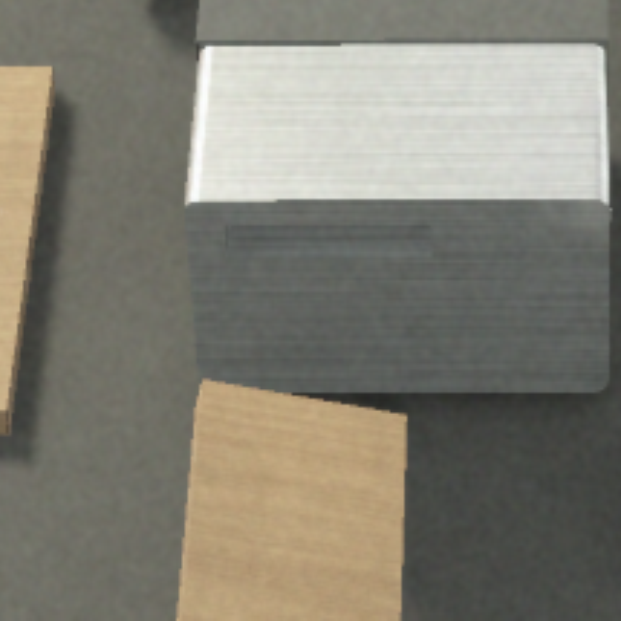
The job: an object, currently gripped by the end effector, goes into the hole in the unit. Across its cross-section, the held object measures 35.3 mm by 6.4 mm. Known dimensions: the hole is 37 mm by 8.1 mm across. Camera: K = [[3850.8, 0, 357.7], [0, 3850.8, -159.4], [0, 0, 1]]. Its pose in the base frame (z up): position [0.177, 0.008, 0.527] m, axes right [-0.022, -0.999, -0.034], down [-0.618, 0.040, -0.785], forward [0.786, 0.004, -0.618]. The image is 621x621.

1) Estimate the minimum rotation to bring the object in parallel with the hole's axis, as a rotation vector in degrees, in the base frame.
[0, 0, 0]
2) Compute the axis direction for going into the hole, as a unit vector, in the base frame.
[1.00, -0.05, 0.00]
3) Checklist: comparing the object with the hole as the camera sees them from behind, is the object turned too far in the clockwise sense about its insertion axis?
Yes
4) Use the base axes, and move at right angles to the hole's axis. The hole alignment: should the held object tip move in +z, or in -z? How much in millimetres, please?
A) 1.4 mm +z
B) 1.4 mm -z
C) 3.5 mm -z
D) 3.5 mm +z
C
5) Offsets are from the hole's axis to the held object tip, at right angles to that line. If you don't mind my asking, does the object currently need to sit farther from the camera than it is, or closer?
farther
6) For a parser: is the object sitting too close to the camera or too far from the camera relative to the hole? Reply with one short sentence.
It is too close to the camera.
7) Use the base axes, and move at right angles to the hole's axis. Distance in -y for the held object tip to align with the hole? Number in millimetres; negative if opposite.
+2.8
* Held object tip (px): (301, 409)
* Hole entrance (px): (328, 241)
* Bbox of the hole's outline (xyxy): [223, 225, 432, 258]
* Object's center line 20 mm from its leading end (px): (296, 498)
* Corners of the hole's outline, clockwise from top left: (223, 225), (430, 225), (432, 257), (226, 258)
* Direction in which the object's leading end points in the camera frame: [0.03, -0.62, 0.78]
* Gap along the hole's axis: 44.1 mm
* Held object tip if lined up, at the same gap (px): (318, 423)
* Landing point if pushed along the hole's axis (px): (311, 227)
